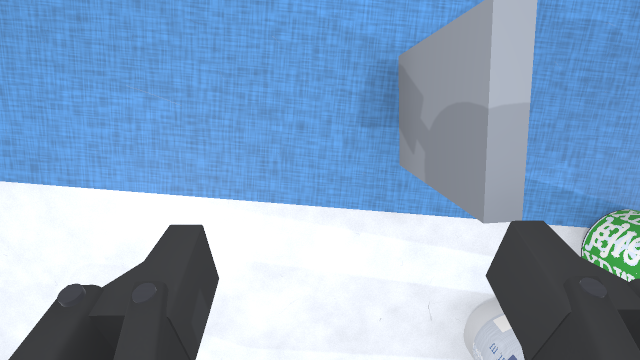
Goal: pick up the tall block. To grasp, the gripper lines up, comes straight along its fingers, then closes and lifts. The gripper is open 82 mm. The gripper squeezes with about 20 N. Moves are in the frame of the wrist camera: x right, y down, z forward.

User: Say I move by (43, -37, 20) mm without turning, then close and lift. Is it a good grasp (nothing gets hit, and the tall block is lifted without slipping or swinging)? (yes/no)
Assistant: yes

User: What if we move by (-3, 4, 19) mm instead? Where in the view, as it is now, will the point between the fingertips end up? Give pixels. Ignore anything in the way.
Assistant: (341, 251)

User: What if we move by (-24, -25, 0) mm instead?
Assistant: (272, 166)

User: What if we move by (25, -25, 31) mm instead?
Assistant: (411, 170)

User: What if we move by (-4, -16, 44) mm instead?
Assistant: (335, 190)

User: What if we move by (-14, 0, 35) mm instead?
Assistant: (309, 232)

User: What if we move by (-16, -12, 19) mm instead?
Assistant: (301, 204)
